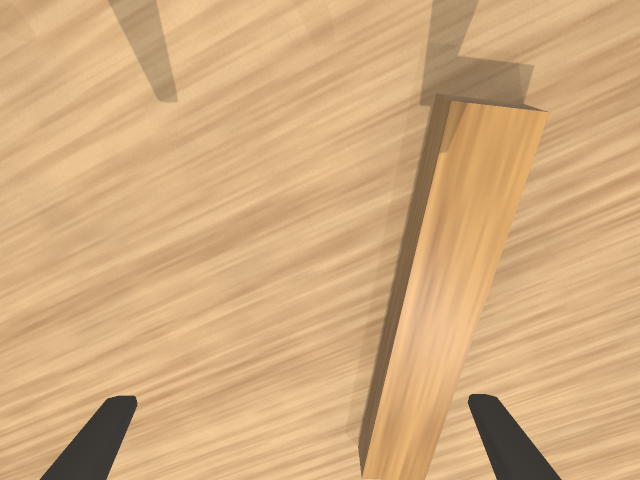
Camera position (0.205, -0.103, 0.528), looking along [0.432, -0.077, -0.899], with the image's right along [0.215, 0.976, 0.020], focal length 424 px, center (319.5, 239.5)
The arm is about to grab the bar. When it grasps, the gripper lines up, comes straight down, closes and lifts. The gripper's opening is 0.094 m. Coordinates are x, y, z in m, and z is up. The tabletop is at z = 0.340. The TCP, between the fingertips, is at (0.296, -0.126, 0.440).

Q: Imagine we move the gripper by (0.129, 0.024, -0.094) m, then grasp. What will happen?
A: It's held firmly, and lifts cleanly.

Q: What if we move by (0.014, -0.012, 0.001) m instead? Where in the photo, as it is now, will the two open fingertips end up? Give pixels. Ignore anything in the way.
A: (118, 445) and (433, 443)

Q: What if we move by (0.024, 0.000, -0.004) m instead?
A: (172, 445) and (469, 443)

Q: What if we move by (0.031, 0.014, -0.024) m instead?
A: (232, 404) and (490, 403)

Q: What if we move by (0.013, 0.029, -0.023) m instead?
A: (259, 361) and (533, 360)

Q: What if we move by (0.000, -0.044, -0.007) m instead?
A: (9, 408) and (319, 407)

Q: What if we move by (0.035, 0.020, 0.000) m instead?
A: (242, 468) and (538, 466)

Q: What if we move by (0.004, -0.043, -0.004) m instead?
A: (12, 423) and (323, 421)

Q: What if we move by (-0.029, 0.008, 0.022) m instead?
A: (77, 375) and (531, 374)
